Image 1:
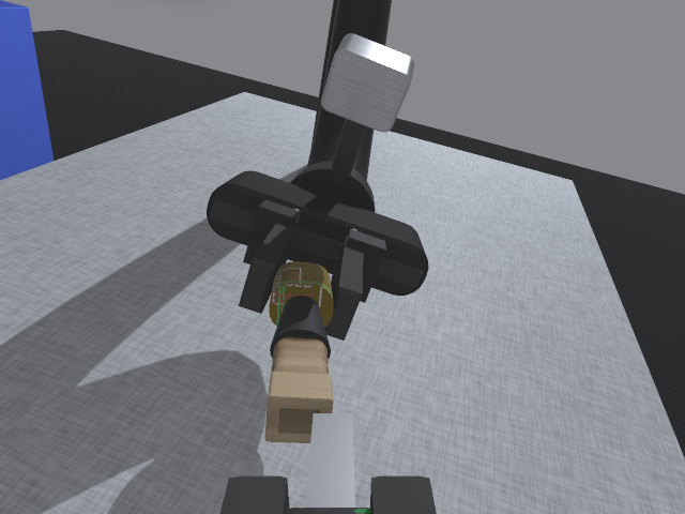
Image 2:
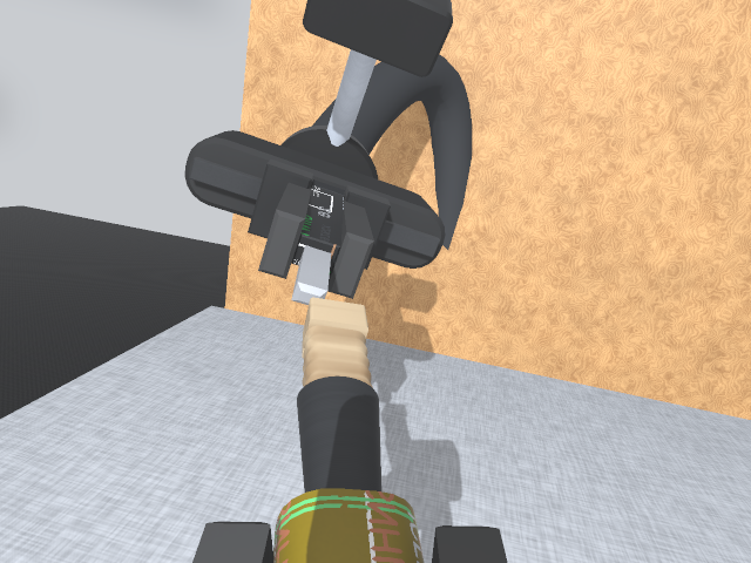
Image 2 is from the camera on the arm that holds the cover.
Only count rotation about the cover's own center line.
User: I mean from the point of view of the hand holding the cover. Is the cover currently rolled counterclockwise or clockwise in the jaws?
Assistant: Clockwise

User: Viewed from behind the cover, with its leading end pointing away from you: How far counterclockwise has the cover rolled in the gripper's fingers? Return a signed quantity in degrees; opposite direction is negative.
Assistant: -13

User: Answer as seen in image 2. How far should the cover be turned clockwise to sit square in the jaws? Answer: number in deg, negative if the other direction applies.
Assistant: -13

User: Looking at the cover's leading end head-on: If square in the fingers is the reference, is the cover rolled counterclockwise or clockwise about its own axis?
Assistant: Counterclockwise
